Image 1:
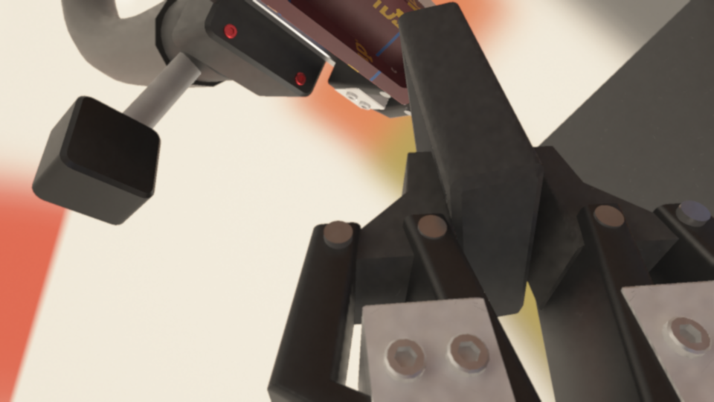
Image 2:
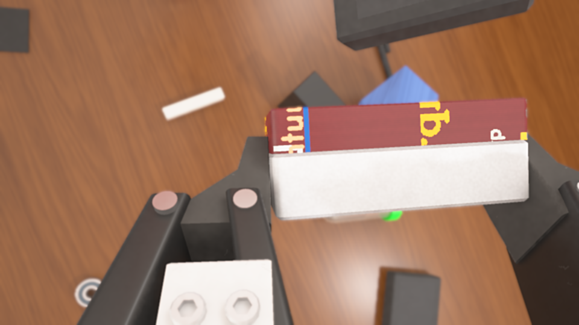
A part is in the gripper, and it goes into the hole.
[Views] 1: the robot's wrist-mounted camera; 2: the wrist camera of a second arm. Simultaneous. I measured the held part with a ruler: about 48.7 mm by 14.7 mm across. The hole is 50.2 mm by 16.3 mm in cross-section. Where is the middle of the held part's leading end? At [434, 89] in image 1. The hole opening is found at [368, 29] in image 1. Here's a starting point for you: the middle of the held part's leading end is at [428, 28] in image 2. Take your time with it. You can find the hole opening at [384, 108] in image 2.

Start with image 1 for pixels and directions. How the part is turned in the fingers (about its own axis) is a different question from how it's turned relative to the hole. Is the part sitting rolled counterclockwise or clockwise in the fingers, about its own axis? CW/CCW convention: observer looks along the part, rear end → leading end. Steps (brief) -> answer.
Across its leading end, its midline runs from [413, 94] to [455, 84]
Square in the fingers, that would run from [413, 90] to [455, 89]
So it's rolled about 13° counterclockwise
=> counterclockwise
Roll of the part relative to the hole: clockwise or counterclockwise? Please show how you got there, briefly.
Across its leading end, its midline runs from [413, 94] to [455, 84]
Matched to the hole, that would run from [418, 103] to [451, 75]
So it's rolled about 36° clockwise
=> clockwise
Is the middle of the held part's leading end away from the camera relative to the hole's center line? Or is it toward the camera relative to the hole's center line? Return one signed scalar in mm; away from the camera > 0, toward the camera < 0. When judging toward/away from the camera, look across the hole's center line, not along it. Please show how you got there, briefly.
Image 1: leading end at [434, 89], hole at [368, 29]
Image 2: leading end at [428, 28], hole at [384, 108]
Let g be the gap along the axis, d the offset away from image 1's camera, and s the offset to the right in image 1
s ≈ 13.0 mm
In image 1 it looks 19.3 mm out along the axis: 0.52 g + 0.85 d - 0.08 s = 19.3
In image 2 it looks 20.6 mm out along the axis: 1.0 g + 0.01 d - 0.08 s = 20.6
Solving: g = 21.5 mm, d = 10.8 mm
=> 10.8
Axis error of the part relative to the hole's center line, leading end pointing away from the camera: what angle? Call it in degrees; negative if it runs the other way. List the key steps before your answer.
If it were straight, the part would be seen about 40° from end-on
It's seen about 37° from end-on
Its rear end leans 40 - 37 = 3° toward the camera, so its leading end points away from the camera
=> 3
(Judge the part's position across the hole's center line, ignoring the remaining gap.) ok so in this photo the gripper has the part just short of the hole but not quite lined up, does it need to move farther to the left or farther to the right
farther to the left
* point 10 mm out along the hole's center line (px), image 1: [372, 48]
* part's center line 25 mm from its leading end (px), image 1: [455, 151]
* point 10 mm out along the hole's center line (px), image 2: [382, 68]
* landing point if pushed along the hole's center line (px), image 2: [431, 108]
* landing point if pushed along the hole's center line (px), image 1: [419, 45]
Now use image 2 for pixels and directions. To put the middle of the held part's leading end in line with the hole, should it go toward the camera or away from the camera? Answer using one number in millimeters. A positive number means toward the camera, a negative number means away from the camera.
12.1
